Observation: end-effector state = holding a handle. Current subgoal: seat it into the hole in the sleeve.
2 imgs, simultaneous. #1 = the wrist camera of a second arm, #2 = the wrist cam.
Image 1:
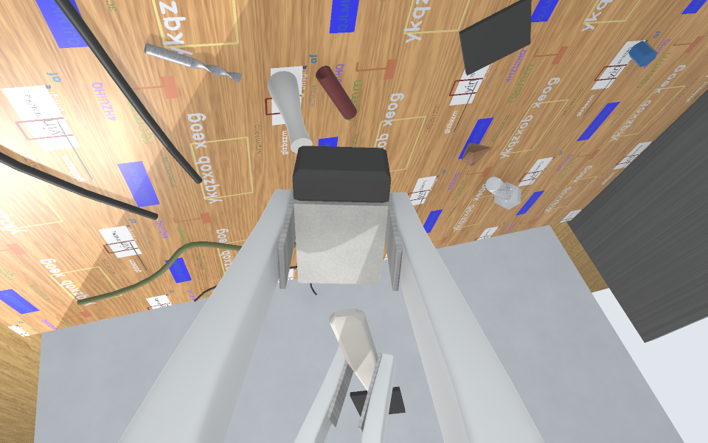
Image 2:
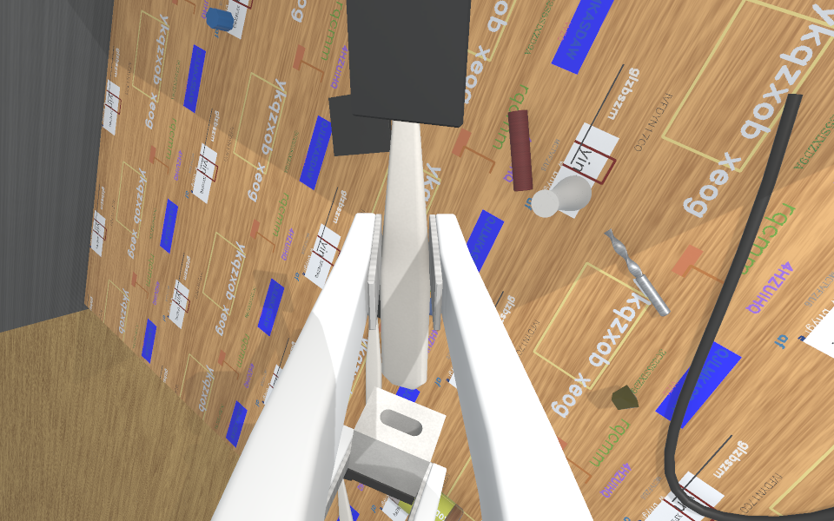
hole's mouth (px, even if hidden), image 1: (339, 265)
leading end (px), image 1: (345, 312)
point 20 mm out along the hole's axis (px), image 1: (338, 300)
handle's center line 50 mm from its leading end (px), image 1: (363, 361)
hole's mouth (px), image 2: (401, 422)
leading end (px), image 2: (404, 383)
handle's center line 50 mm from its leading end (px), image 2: (404, 262)
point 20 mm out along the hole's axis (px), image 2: (408, 396)
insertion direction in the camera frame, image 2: [-0.16, 0.69, 0.70]
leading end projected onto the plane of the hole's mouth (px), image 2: (394, 420)
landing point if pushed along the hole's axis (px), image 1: (346, 265)

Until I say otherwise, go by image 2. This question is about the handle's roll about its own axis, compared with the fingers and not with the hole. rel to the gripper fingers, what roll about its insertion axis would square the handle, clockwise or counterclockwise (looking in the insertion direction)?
counterclockwise

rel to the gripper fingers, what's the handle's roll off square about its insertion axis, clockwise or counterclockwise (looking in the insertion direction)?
clockwise

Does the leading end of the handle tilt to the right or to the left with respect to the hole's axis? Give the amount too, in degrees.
right, 11°

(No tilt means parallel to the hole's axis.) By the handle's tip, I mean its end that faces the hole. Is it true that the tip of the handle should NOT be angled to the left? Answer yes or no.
no

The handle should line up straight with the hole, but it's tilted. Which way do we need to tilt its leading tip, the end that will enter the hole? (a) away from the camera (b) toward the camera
a
